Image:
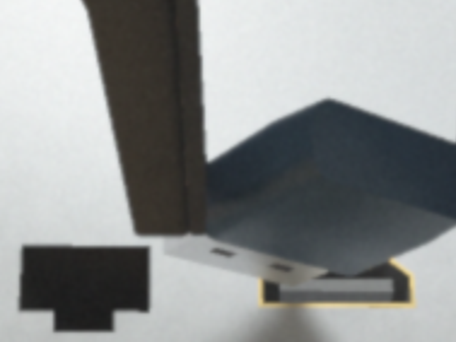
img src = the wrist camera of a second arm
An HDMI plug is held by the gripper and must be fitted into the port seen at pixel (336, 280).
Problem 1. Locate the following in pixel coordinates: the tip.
[229, 248]
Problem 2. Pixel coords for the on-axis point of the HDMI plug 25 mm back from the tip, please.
[389, 166]
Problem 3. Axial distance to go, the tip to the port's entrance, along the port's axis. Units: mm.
5.7 mm
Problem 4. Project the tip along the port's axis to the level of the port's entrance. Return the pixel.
[231, 280]
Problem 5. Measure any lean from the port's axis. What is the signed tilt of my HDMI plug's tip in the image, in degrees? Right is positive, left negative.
-32°
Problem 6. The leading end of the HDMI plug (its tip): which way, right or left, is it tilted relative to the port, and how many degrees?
Left, 32°
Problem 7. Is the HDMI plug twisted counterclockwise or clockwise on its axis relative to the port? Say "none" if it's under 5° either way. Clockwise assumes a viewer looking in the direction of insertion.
none
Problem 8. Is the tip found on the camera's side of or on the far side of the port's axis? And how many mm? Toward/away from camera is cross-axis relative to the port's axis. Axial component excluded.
camera's side, 0.4 mm
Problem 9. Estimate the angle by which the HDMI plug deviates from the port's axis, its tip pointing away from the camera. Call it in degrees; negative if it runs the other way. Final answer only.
13
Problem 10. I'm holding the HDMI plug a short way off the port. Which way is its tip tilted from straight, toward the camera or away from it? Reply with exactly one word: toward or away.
away
